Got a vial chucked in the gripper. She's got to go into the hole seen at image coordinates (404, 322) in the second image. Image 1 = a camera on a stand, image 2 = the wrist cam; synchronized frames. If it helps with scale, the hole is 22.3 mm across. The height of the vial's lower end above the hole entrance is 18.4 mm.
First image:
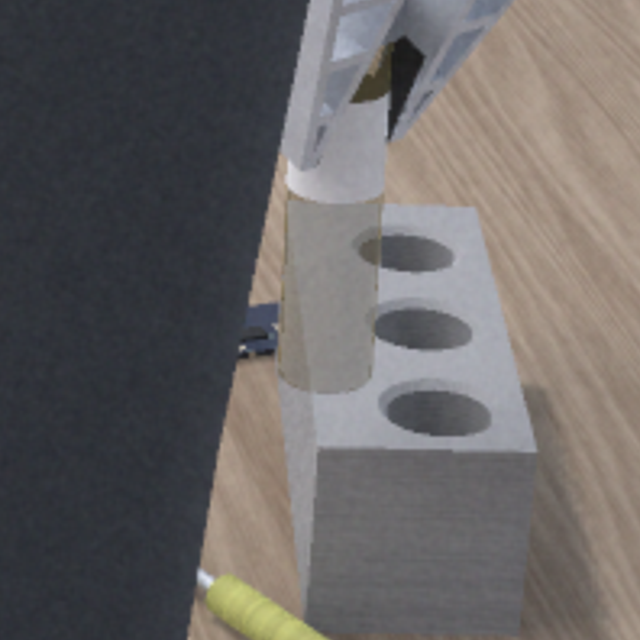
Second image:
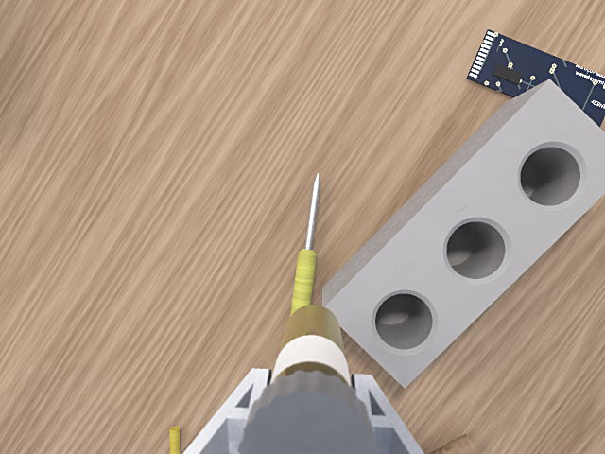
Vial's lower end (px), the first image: (324, 375)
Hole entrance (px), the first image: (439, 407)
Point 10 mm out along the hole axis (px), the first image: (443, 364)
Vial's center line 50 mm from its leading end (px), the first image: (337, 142)
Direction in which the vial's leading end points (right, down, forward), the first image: [-0.06, 0.92, 0.37]
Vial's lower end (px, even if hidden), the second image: (313, 330)
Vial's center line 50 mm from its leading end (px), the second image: (310, 384)
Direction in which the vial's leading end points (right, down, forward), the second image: [0.04, -0.03, 1.00]
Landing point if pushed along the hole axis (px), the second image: (314, 316)
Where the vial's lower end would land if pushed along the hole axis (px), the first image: (318, 457)
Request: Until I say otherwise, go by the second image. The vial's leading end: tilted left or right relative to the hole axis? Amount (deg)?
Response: Left, 1 degree
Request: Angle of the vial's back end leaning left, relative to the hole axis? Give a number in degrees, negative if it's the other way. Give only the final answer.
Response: -1
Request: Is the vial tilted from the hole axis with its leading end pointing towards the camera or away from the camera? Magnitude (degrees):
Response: Away, 2 degrees
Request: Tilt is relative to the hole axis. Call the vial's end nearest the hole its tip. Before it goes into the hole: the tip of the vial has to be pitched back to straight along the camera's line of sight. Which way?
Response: Toward the lens
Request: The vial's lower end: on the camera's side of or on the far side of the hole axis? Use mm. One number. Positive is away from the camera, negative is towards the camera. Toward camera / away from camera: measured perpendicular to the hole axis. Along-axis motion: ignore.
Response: -12
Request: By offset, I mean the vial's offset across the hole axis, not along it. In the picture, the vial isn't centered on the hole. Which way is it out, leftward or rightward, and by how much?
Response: Leftward, 33 mm
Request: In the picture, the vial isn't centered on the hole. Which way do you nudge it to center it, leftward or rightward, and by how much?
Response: Rightward, 33 mm
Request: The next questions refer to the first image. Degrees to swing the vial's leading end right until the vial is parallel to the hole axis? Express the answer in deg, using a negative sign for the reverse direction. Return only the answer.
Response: -1
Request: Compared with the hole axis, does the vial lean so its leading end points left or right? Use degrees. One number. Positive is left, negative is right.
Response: -1
